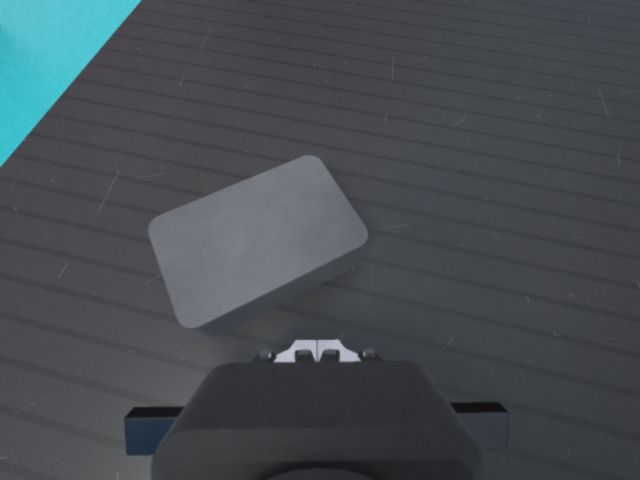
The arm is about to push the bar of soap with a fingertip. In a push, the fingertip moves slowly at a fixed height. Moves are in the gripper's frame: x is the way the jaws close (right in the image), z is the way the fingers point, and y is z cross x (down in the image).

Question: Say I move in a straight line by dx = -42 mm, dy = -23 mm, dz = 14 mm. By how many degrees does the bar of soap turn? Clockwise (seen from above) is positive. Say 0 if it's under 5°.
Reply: 21
